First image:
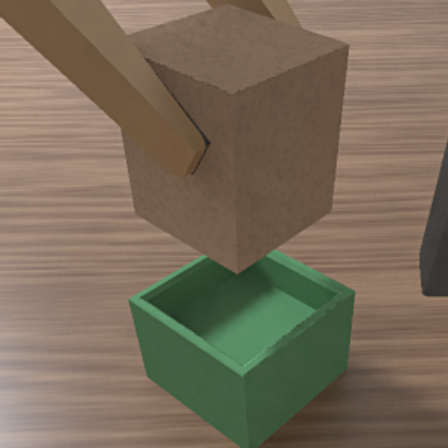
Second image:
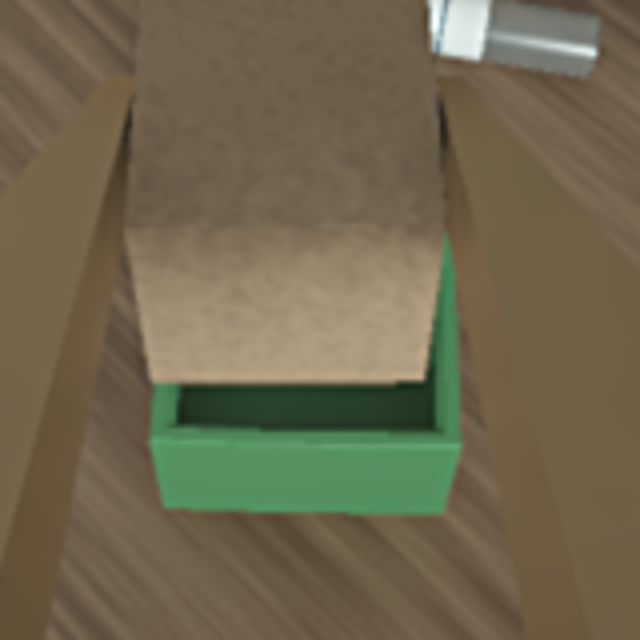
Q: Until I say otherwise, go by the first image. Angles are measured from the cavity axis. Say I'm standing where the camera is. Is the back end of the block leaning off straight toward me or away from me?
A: Toward
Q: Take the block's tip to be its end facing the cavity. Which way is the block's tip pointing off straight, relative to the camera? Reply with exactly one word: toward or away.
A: away
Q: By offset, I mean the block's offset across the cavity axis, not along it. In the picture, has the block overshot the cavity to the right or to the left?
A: It has overshot to the left.
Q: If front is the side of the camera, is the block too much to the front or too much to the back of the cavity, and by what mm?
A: Too much to the back, 4.9 mm.
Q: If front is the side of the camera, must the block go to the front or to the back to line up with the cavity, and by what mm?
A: To the front, 4.9 mm.
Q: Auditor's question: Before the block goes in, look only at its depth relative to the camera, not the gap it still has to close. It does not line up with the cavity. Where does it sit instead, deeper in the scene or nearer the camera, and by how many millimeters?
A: Deeper in the scene, 4.9 mm
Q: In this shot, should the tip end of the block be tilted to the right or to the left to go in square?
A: It should be tilted to the right.
